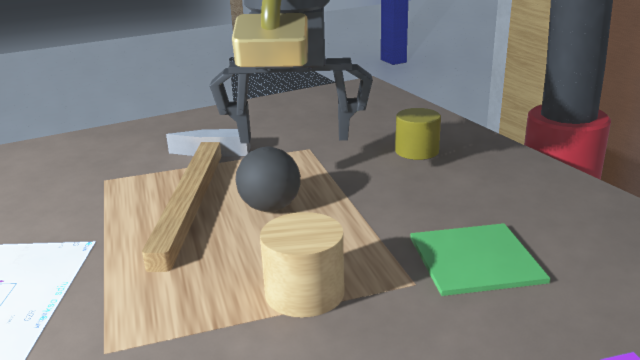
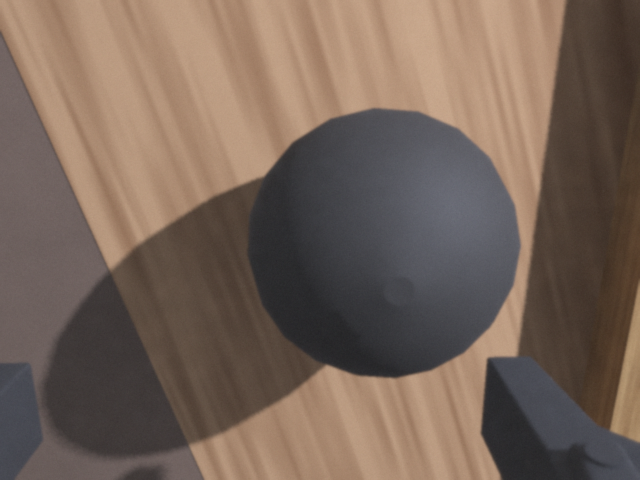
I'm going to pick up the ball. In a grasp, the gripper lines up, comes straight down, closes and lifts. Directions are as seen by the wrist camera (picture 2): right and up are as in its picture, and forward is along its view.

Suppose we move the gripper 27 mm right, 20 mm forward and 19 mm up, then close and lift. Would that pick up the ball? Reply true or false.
true

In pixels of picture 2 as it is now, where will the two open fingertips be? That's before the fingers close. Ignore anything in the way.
[208, 288] and [582, 284]

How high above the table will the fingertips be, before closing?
36 mm

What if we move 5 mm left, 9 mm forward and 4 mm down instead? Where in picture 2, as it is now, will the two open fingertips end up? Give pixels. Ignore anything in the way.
[34, 407] and [444, 402]

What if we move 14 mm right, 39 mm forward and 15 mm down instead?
[172, 417] and [496, 413]

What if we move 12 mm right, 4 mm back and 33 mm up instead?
[96, 220] and [561, 215]

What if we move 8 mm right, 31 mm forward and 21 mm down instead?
[136, 454] and [479, 450]

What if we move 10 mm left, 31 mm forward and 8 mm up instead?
[60, 332] and [404, 328]

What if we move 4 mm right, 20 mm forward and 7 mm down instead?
[101, 409] and [475, 404]
